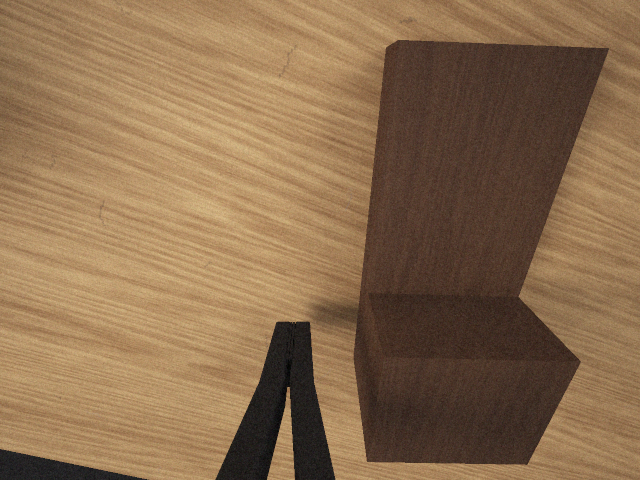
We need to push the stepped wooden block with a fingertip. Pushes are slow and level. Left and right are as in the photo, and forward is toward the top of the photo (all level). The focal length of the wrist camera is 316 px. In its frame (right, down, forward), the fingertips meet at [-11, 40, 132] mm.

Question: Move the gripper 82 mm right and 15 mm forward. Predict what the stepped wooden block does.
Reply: It slides, and turns counterclockwise by about 30° (seen from above).

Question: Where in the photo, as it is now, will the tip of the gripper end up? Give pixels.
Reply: [498, 305]

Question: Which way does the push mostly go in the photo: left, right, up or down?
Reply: right

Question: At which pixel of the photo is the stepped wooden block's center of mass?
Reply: [444, 299]

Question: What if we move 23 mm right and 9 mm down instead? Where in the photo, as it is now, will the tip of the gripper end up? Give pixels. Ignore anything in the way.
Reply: [346, 320]

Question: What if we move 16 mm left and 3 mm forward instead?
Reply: [253, 330]
